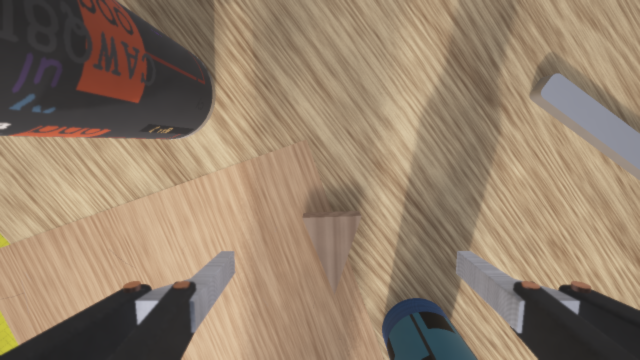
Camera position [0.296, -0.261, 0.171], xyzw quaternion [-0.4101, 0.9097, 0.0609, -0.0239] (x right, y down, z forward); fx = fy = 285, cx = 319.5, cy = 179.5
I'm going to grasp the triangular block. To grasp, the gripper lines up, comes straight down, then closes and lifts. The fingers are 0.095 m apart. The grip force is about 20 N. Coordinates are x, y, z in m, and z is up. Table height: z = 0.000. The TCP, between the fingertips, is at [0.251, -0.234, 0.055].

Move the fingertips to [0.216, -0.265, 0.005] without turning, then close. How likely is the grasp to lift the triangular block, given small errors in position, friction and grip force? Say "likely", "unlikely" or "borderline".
unlikely
